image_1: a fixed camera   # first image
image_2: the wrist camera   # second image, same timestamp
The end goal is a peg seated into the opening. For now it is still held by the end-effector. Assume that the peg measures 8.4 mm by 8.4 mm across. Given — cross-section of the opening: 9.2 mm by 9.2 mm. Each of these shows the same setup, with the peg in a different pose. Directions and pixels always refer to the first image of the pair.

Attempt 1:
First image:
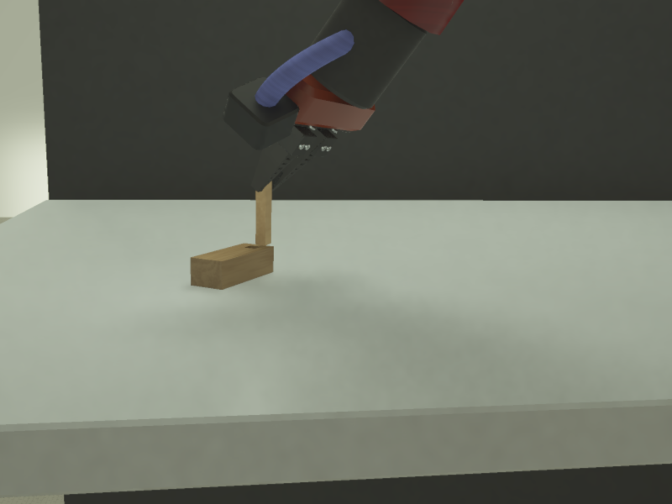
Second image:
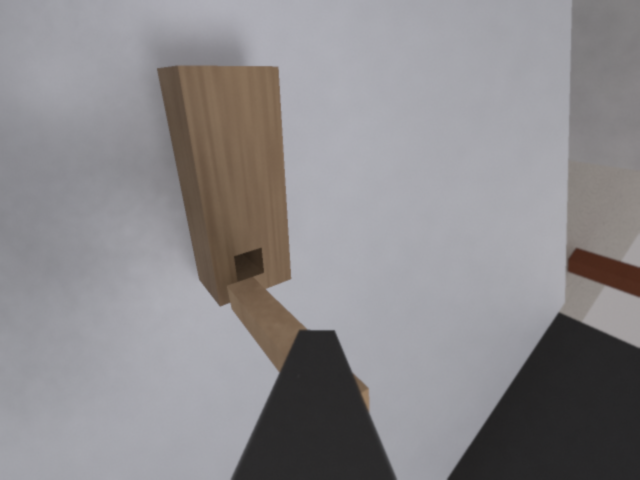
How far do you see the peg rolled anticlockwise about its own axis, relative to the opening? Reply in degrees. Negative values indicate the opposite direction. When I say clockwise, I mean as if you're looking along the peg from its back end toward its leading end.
0.9

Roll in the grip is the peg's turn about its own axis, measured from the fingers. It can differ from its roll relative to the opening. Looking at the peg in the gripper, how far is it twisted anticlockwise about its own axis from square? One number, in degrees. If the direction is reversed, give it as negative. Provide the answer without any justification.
0.5
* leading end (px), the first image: (263, 243)
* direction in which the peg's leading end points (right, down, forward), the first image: [-0.04, 0.96, 0.28]

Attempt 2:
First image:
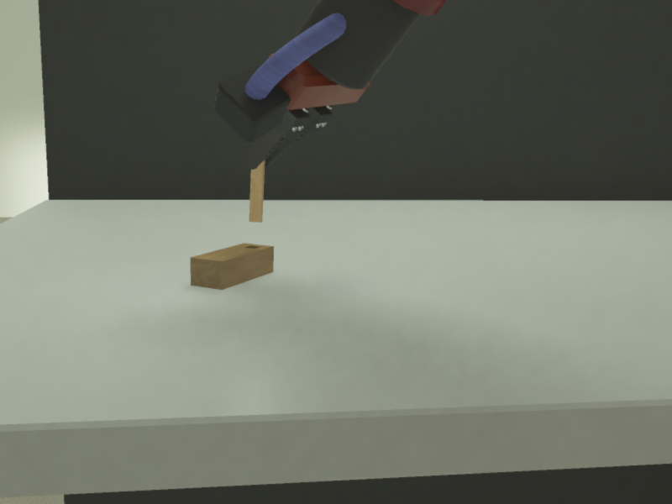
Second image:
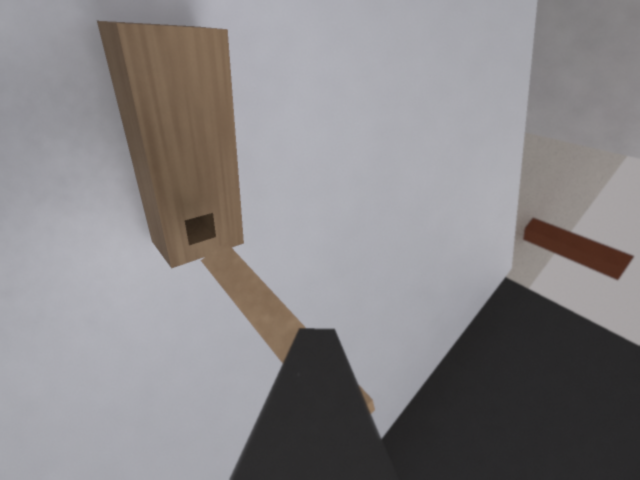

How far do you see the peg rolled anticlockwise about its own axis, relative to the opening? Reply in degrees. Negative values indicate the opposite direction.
22.7

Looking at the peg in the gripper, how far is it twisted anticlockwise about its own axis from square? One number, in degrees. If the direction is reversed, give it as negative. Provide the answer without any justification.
22.8
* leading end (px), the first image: (255, 221)
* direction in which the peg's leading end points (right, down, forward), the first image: [-0.05, 0.99, 0.09]

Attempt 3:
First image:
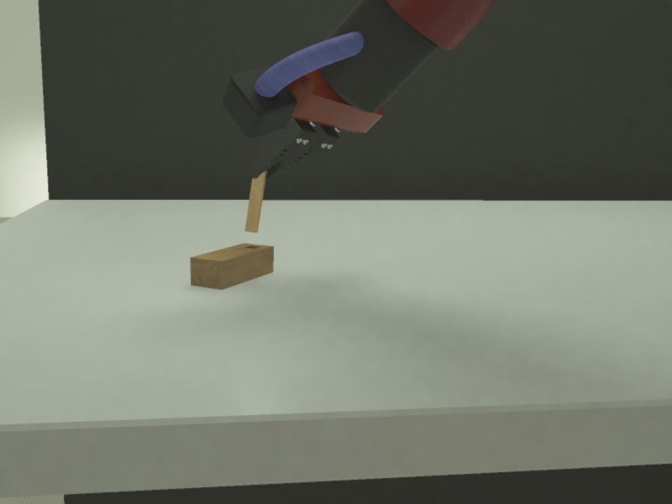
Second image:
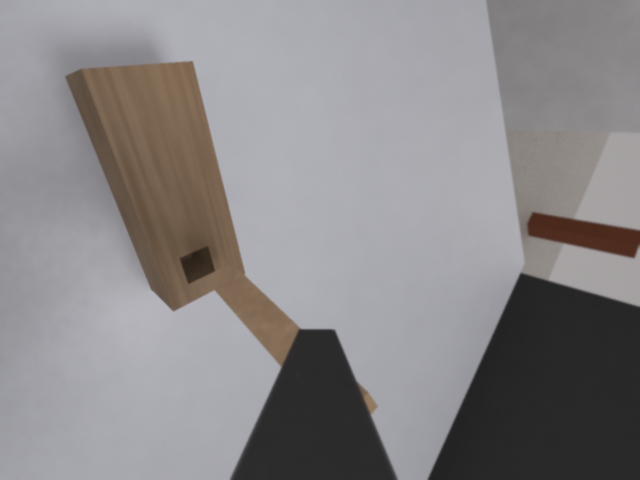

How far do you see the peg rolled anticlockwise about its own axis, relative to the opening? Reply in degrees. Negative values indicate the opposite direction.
23.0

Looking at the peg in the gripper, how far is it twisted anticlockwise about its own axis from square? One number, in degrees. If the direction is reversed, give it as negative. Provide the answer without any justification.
26.4
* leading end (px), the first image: (251, 231)
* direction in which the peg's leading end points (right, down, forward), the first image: [-0.16, 0.98, 0.12]
